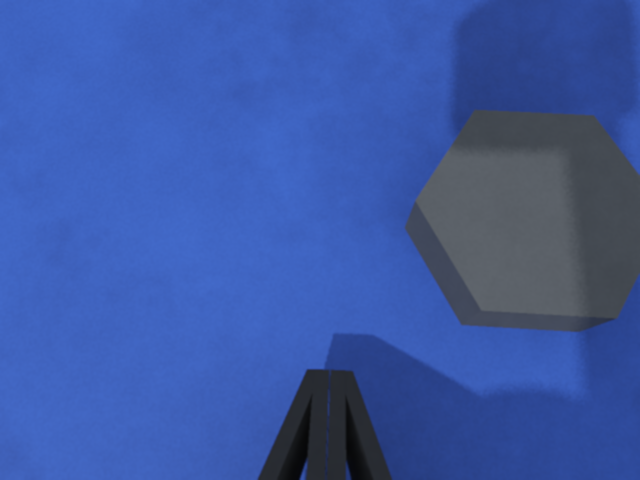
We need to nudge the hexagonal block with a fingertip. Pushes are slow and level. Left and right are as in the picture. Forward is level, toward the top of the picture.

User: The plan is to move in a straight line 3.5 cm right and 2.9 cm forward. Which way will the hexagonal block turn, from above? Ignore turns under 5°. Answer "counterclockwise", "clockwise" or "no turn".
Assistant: no turn
